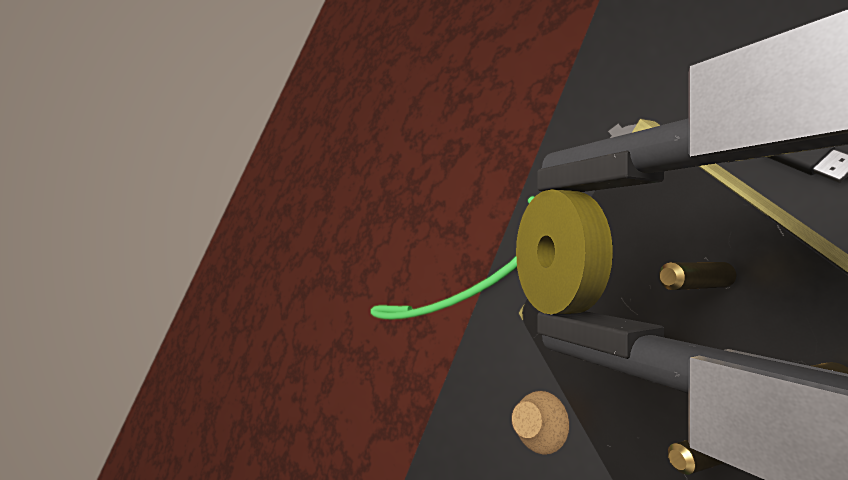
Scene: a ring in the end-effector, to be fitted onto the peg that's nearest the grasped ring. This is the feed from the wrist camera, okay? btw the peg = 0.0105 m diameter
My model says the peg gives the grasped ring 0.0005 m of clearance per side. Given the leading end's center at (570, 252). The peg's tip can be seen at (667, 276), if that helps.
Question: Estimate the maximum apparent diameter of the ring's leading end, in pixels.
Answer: 122

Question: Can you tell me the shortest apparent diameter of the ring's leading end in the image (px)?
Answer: 74

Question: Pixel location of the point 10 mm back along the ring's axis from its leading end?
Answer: (546, 251)

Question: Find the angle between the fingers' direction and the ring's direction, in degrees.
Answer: 102

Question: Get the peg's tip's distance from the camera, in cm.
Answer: 18.4 cm

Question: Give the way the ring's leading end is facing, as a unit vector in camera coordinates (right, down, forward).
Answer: [0.96, 0.02, 0.26]

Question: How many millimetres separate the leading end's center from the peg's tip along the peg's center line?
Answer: 40 mm

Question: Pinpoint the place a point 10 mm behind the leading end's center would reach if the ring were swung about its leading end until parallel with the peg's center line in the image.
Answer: (548, 252)

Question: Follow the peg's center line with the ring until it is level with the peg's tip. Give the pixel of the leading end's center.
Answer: (649, 251)

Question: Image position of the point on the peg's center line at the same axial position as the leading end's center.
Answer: (586, 279)

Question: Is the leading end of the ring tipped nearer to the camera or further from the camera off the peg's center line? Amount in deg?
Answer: 8° nearer

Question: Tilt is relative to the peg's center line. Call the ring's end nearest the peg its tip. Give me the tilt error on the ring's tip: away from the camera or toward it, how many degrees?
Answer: Toward the camera, 8°

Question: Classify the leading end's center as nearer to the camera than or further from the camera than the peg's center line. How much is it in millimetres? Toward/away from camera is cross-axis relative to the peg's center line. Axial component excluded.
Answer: 7 mm further

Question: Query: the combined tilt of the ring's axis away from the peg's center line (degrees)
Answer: 8
